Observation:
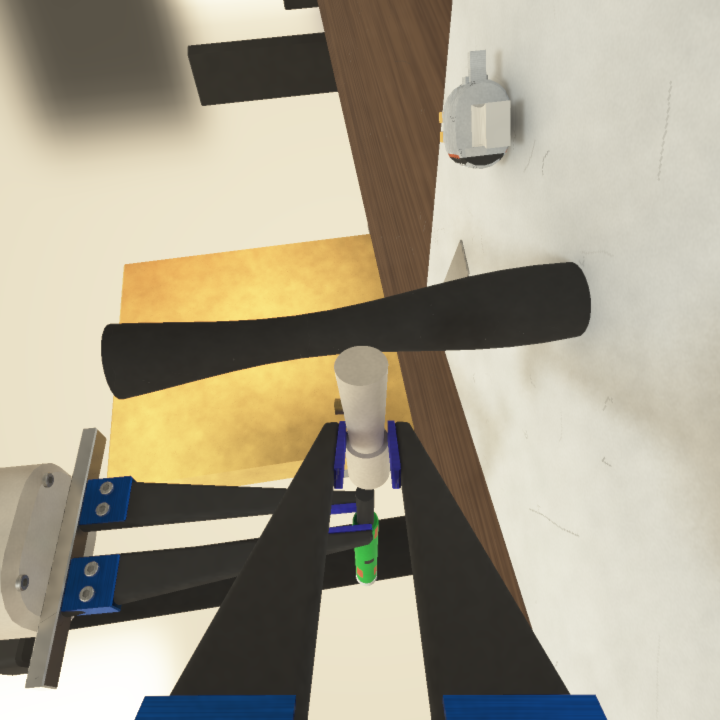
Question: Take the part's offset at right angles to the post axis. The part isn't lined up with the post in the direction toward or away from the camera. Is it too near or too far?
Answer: Too near

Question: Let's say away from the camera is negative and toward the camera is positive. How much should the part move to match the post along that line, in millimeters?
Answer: -3.9 mm

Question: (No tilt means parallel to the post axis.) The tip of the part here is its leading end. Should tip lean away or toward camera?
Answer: away

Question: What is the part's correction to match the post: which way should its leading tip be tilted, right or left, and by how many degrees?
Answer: Left, 2 degrees

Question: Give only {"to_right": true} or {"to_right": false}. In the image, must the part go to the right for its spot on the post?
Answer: {"to_right": false}

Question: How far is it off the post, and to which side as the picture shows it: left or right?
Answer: 1.2 mm to the right

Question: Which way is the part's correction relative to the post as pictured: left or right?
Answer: Left
